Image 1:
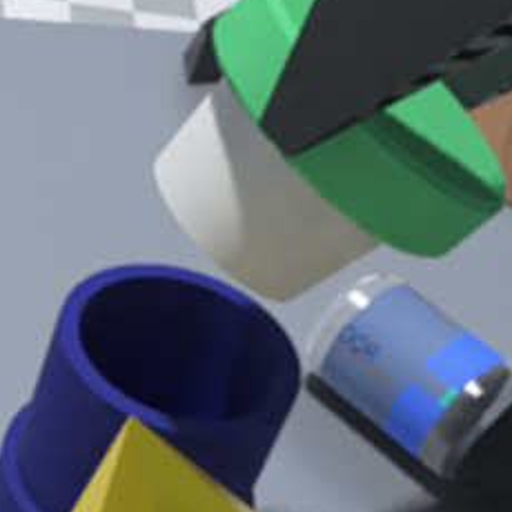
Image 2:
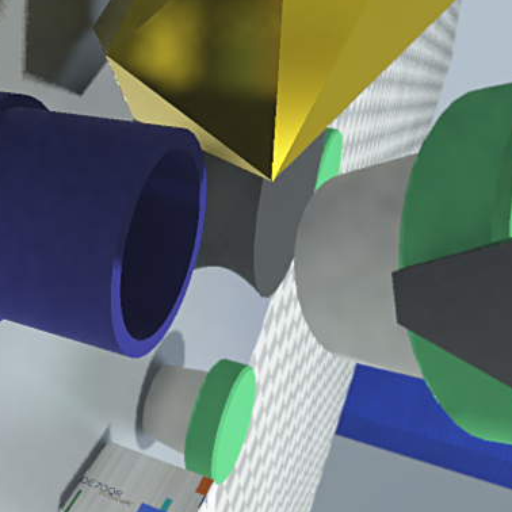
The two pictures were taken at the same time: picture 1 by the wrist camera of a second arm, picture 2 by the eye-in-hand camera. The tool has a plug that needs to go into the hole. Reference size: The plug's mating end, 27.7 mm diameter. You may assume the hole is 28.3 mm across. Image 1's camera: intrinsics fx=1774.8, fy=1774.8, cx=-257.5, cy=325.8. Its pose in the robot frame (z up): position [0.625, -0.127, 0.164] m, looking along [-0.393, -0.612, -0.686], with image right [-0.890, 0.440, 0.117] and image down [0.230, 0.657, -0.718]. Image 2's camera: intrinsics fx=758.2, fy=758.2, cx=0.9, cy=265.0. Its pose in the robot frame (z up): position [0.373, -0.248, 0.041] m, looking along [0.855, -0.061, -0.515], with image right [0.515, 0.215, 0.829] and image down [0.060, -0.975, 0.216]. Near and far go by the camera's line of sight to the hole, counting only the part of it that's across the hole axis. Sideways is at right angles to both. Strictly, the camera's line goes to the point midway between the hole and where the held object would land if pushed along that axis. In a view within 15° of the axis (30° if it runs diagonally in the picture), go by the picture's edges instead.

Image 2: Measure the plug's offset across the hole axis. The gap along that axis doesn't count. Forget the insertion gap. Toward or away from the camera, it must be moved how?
Toward the camera
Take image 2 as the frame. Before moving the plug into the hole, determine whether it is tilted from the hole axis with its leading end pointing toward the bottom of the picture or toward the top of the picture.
down
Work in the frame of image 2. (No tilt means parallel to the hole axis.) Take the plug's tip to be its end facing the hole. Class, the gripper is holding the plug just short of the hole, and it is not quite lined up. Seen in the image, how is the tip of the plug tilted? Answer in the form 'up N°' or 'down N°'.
down 11°
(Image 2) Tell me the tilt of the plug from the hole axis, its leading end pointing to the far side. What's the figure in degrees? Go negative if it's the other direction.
27
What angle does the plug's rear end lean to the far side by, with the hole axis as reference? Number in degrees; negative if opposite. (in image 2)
-27
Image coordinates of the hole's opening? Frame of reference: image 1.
(179, 345)
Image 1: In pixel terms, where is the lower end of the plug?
(227, 226)
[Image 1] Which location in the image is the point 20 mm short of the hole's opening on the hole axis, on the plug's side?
(224, 235)
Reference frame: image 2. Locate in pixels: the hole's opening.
(163, 245)
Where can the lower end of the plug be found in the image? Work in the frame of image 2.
(353, 266)
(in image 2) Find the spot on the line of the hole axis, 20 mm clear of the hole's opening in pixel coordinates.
(308, 276)
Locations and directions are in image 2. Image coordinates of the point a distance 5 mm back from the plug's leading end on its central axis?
(390, 265)
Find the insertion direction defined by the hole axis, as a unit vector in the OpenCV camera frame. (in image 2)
[-0.83, -0.22, 0.52]
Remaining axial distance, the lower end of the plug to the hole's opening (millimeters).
24.5 mm
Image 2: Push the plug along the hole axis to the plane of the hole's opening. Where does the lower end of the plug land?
(174, 230)
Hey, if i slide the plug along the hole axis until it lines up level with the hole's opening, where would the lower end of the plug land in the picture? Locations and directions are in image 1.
(171, 363)
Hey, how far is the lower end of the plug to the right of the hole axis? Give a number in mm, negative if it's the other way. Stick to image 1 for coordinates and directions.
-0.1
